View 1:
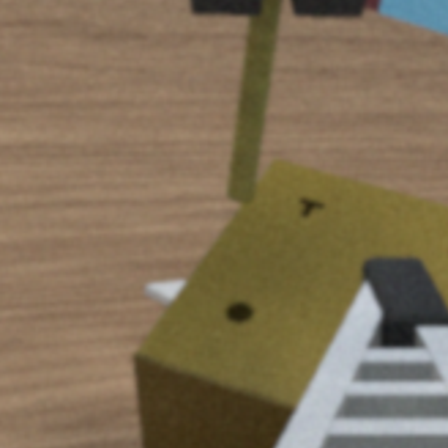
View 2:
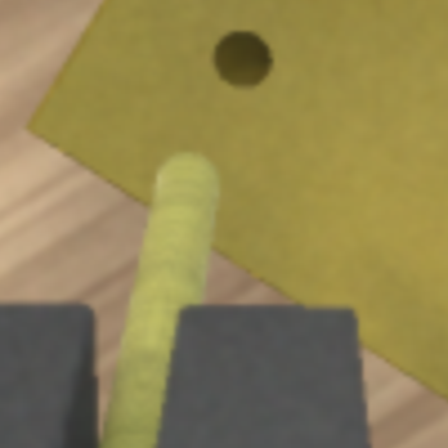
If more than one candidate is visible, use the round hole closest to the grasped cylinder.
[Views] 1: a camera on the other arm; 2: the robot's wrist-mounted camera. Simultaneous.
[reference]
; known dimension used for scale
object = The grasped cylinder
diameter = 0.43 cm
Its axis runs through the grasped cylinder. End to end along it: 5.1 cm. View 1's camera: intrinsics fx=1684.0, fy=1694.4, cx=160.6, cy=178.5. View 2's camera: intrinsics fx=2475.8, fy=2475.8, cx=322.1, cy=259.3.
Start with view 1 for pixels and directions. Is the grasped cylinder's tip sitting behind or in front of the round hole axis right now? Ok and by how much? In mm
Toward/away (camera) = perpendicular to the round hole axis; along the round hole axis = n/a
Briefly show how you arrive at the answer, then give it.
View 1: tip at (240, 194), round hole at (239, 312)
View 2: tip at (188, 181), round hole at (242, 59)
Let g be the gap along the axis, d the offset away from view 1's camera, and s the offset to the right in view 1
s ≈ 1.1 mm
In view 1 it looks 17.8 mm out along the axis: 0.71 g + 0.7 d = 17.8
In view 2 it looks 9.0 mm out along the axis: 0.33 g - 0.84 d - 0.44 s = 9.0
Solving: g = 26.1 mm, d = -1.0 mm
So: in front, 1.0 mm
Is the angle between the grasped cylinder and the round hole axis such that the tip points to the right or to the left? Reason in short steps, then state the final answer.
Tip at (240, 194)
30 mm back along its center line: (261, 36)
If it were straight, that would be at (232, 33)
The difference has a component of 29.1 px to the right
At about 7.08 px/mm, that's 29.1 / 7.08 = 4.1 mm
Its tail end leans asin(4.1 / 30) = 8° that way, so its tip points to the left
So: left
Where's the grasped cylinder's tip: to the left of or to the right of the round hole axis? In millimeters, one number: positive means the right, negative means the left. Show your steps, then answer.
Tip at (240, 194), round hole at (239, 312)
Gap along the axis ≈ 26.1 mm
Pushed straight in, it lands at (246, 316)
Its miss has a component of 6.6 px to the right
Scale that way ≈ 6.13 px/mm
Offset = 6.6 / 6.13 = 1.1 mm
So: +1.1
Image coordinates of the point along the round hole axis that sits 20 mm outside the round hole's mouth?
(234, 220)
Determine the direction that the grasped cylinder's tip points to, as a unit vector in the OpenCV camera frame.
[-0.07, 0.75, 0.66]
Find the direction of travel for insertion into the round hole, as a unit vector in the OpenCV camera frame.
[0.07, 0.76, 0.64]
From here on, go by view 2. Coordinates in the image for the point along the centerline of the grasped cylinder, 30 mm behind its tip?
(154, 368)
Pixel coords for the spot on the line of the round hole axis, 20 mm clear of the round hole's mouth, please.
(191, 137)
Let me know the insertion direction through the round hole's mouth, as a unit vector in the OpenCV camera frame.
[0.15, -0.35, 0.92]
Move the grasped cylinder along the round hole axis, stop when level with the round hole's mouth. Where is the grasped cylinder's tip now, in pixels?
(255, 74)
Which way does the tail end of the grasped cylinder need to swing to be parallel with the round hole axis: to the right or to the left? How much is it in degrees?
left, 8 degrees
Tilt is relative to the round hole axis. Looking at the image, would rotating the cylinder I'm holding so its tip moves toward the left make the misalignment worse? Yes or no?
Yes
